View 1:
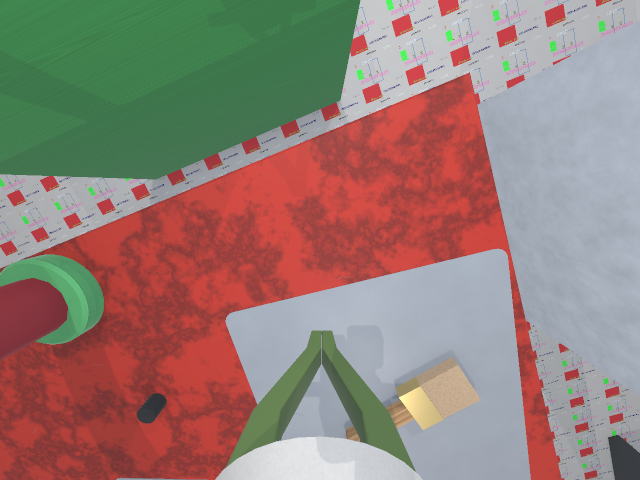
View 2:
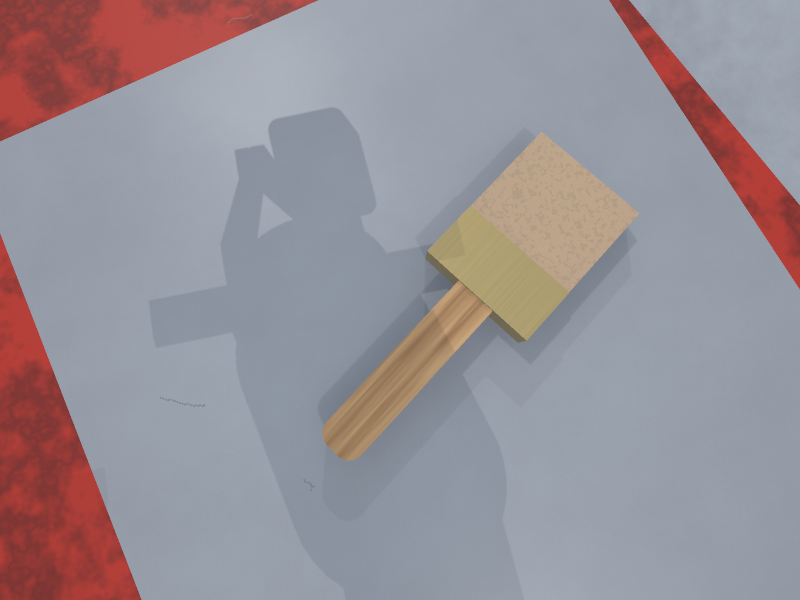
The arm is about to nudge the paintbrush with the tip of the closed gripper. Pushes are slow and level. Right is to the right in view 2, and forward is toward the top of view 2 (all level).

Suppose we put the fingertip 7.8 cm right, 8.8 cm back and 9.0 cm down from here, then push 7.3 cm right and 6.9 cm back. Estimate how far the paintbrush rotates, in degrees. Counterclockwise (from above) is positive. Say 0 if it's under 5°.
32
